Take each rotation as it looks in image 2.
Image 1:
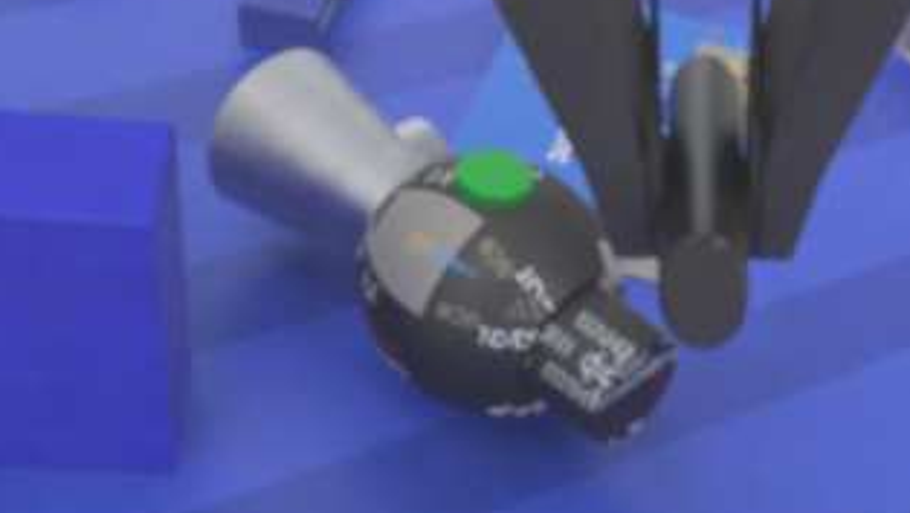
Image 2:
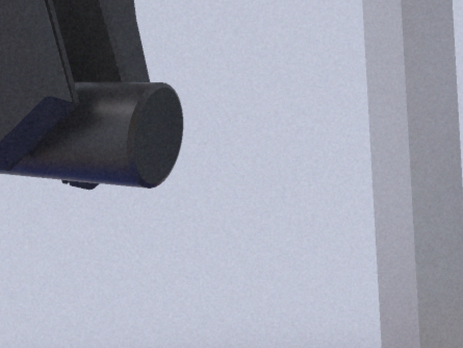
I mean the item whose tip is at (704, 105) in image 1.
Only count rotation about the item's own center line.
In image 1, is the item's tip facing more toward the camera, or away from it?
Away
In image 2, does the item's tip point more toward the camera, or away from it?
Toward
